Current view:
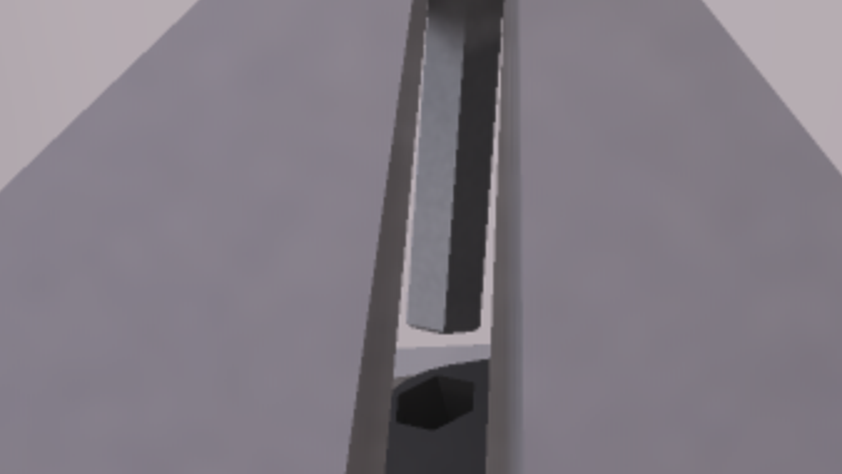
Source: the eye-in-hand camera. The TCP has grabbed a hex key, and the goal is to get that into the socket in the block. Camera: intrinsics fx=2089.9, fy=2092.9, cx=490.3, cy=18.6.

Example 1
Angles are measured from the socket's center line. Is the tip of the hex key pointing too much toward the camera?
Yes

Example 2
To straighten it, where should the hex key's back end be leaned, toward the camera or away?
It should be leaned toward the camera.

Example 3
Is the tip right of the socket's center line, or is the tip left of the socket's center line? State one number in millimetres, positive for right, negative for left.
2

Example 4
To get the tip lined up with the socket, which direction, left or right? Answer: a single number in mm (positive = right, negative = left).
-2

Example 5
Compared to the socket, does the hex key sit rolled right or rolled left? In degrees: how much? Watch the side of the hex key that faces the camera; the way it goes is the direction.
Right, 4°

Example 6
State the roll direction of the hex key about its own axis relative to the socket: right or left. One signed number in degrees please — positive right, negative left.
4

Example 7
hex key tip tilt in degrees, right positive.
-18

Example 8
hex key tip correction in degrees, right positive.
18

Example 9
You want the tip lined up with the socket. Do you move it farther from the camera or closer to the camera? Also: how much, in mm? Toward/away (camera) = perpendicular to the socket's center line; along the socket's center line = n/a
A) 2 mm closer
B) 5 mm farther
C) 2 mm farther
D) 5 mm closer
C

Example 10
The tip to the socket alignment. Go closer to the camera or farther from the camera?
Farther

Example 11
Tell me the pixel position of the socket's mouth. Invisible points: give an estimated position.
(435, 402)

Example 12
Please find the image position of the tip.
(442, 324)

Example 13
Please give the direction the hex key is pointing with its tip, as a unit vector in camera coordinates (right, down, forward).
[-0.07, 0.99, 0.13]

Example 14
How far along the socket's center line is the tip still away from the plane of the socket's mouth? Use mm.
8 mm

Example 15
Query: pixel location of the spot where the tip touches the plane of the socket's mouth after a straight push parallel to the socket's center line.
(464, 406)

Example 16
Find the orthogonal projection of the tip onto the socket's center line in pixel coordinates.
(413, 320)
